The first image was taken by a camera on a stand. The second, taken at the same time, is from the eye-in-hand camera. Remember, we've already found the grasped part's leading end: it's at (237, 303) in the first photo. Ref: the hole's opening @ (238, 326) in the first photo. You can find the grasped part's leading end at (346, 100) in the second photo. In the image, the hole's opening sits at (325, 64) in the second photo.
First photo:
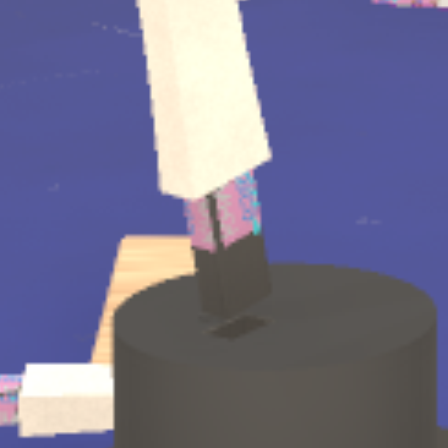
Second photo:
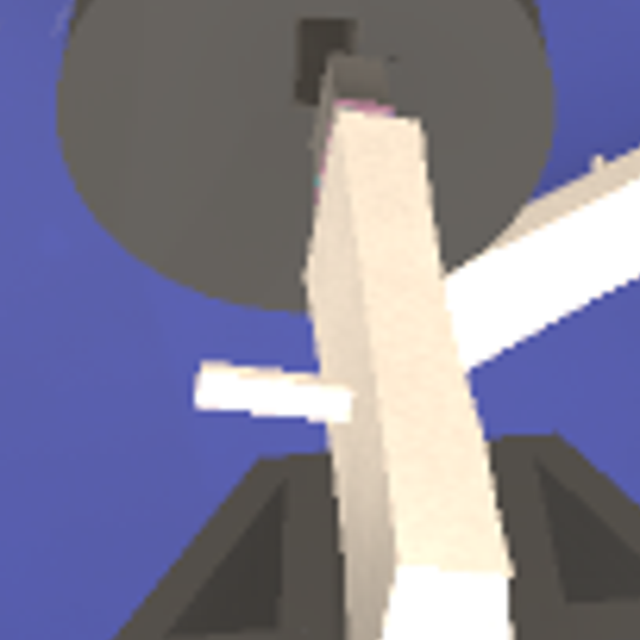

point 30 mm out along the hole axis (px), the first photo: (236, 105)
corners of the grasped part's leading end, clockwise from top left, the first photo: (204, 313), (247, 287), (270, 294), (227, 320)
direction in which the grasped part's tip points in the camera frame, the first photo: [0.08, 0.93, 0.35]
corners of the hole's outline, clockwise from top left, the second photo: (299, 19), (357, 21), (350, 107), (295, 105)
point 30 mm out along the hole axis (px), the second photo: (329, 294)
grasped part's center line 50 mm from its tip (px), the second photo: (397, 439)
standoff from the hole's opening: 2.1 mm
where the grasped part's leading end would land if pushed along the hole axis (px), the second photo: (346, 86)
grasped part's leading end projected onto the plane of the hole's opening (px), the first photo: (238, 318)

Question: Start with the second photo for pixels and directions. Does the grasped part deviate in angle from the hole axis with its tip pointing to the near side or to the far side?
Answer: far side

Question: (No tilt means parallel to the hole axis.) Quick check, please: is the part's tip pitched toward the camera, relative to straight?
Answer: No

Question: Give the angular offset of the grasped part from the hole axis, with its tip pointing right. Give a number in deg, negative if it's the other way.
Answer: -3

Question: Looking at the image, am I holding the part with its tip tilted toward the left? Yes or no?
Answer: Yes

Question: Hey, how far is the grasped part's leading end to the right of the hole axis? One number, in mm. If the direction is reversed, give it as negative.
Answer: +1.7

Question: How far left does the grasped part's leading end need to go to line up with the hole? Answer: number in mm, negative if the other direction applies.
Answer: +1.7

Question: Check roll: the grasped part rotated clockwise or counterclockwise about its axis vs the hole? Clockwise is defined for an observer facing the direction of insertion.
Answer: clockwise

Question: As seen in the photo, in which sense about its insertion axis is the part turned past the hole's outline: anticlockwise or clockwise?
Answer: clockwise

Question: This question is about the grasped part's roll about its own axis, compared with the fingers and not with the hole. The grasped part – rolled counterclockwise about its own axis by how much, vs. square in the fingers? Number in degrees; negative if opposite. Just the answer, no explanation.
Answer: -15

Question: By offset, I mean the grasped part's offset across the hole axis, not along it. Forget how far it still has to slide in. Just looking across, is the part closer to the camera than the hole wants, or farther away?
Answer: farther away

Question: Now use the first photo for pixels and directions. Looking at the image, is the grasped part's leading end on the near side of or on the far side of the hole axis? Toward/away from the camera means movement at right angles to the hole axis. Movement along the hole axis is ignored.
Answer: far side
